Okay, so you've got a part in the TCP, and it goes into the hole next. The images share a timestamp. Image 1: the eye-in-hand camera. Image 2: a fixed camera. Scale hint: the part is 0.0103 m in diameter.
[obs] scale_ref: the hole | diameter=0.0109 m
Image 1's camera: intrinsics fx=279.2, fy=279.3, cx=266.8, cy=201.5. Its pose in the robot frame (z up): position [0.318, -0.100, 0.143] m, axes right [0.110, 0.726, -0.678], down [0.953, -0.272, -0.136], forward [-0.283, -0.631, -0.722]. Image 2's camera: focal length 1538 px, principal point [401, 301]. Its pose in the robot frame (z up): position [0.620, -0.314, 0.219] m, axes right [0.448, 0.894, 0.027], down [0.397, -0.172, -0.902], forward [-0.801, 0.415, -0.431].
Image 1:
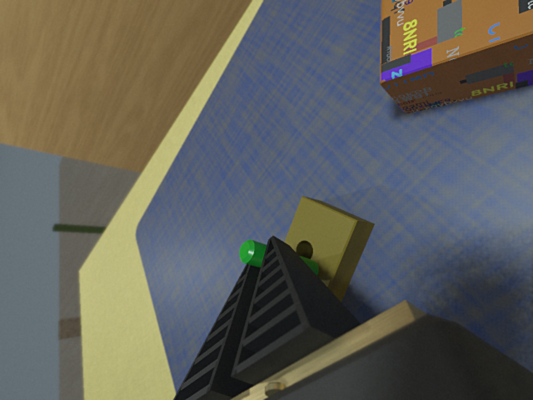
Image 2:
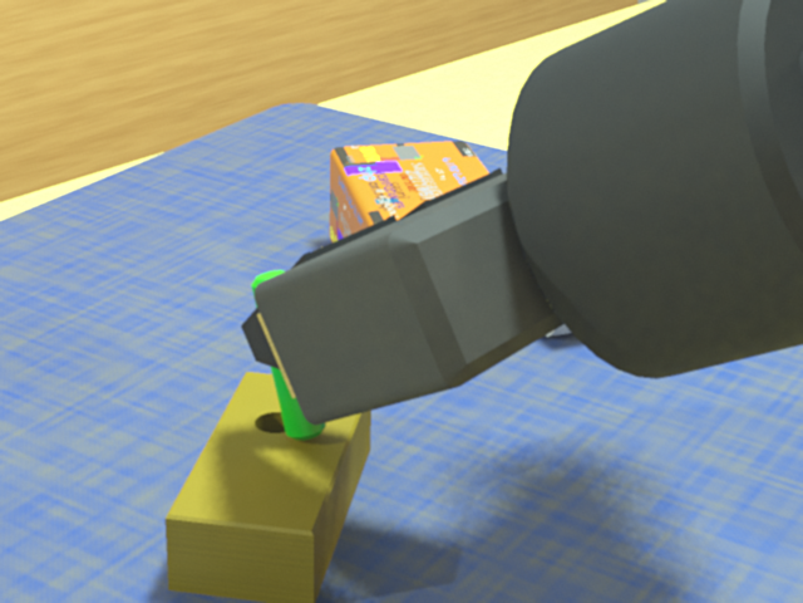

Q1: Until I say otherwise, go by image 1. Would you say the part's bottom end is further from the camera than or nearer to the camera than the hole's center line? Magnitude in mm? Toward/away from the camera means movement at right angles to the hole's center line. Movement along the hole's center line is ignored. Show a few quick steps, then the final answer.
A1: Image 1: tip at [312, 271], hole at [304, 250]
Image 2: tip at [307, 434], hole at [276, 422]
Let g be the gap along the axis, d the offset away from image 1's camera, and s the offset downward in image 1
s ≈ 10.1 mm
In image 1 it looks -4.1 mm out along the axis: 0.58 g + 0.82 d - 0.05 s = -4.1
In image 2 it looks -3.2 mm out along the axis: 0.87 g - 0.14 d - 0.48 s = -3.2
Solving: g = 1.1 mm, d = -5.1 mm
=> Nearer, 5.1 mm

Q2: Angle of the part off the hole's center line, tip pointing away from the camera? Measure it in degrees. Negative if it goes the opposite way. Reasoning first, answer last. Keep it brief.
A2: If it were straight, the part would be seen about 34° from end-on
It's seen about 44° from end-on
Its rear end leans 44 - 34 = 10° further from the camera, so its tip points nearer to the camera
=> -10

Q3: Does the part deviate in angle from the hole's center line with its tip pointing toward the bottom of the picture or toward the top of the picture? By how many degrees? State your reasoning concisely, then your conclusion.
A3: Tip at [312, 271]
30 mm back along its center line: [266, 257]
If it were straight, that would be at [272, 274]
The difference has a component of 17.1 px toward the top of the picture
At about 2.38 px/mm, that's 17.1 / 2.38 = 7.2 mm
Its rear end leans asin(7.2 / 30) = 14° that way, so its tip points toward the bottom of the picture
=> Down, 14°

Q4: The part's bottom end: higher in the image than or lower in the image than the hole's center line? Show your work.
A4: Tip at [312, 271], hole at [304, 250]
Gap along the axis ≈ 1.2 mm
Pushed straight in, it lands at [314, 270]
Its miss has a component of 20.3 px toward the bottom of the picture
Scale that way ≈ 2.0 px/mm
Offset = 20.3 / 2.0 = 10.2 mm
=> Lower
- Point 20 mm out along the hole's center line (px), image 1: [279, 250]
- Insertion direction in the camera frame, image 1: [0.68, 0.14, 0.72]
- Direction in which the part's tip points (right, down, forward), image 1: [0.77, 0.34, 0.54]
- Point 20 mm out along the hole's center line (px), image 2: [275, 353]
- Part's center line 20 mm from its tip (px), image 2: [290, 360]
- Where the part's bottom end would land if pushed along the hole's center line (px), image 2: [307, 438]

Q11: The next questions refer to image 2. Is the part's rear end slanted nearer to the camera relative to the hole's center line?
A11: No
